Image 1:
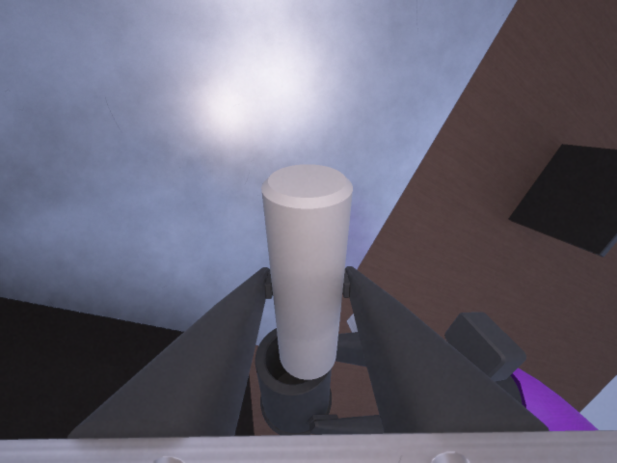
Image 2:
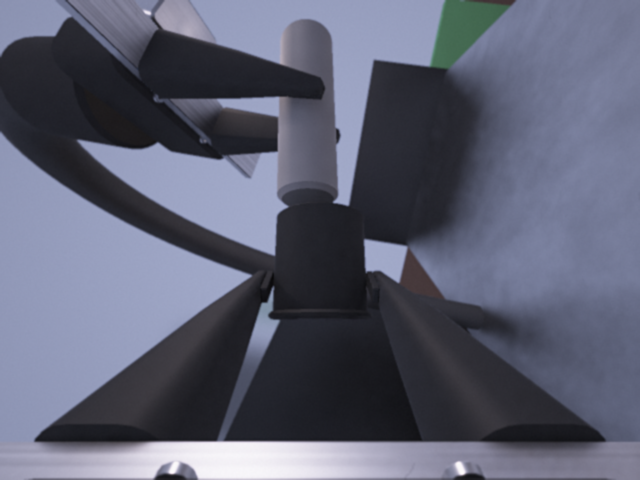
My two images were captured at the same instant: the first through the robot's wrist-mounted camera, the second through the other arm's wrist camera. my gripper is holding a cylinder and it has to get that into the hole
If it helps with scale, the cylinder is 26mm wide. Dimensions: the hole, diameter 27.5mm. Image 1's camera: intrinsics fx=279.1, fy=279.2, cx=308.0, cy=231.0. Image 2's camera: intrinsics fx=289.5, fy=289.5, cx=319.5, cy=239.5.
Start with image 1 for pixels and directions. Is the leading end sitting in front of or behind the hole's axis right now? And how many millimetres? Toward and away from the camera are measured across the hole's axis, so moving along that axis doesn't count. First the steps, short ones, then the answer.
Image 1: leading end at (307, 353), hole at (293, 354)
Image 2: leading end at (307, 200), hole at (320, 218)
Let g be the gap along the axis, d the offset away from image 1's camera, and s the offset to the right in image 1
s ≈ 6.7 mm
In image 1 it looks 0.0 mm out along the axis: 0.53 g + 0.85 d - 0.04 s = 0.0
In image 2 it looks 7.9 mm out along the axis: 0.94 g + 0.08 d + 0.34 s = 7.9
Solving: g = 6.3 mm, d = -3.6 mm
So: In front, 3.6 mm
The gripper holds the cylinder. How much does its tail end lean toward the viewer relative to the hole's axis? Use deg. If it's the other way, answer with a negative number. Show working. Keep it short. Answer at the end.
Leading end at (307, 353)
50 mm back along its center line: (307, 274)
If it were straight, that would be at (307, 272)
The difference has a component of 1.8 px toward the viewer
At about 1.91 px/mm, that's 1.8 / 1.91 = 0.9 mm
Its tail end leans asin(0.9 / 50) = 1° that way, so its leading end points away from the viewer
So: 1
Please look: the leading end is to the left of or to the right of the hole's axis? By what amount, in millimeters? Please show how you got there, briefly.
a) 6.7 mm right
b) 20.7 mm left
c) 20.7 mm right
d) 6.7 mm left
Leading end at (307, 353), hole at (293, 354)
Gap along the axis ≈ 6.4 mm
Pushed straight in, it lands at (307, 361)
Its miss has a component of 13.9 px to the right
Scale that way ≈ 2.09 px/mm
Offset = 13.9 / 2.09 = 6.7 mm
So: a
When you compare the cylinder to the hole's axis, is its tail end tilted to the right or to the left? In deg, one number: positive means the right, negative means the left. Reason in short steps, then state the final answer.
Leading end at (307, 353)
50 mm back along its center line: (307, 274)
If it were straight, that would be at (307, 272)
The difference has a component of 0.3 px to the right
At about 2.78 px/mm, that's 0.3 / 2.78 = 0.1 mm
Its tail end leans asin(0.1 / 50) = 0° that way
So: 0
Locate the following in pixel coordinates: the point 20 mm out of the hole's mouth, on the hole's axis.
(292, 328)
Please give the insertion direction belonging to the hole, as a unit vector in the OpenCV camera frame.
[0.00, 0.83, 0.56]
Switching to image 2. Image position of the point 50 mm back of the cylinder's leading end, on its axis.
(307, 102)
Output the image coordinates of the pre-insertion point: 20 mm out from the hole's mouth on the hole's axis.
(320, 177)
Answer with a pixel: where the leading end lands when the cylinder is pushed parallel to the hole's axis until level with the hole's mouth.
(307, 214)
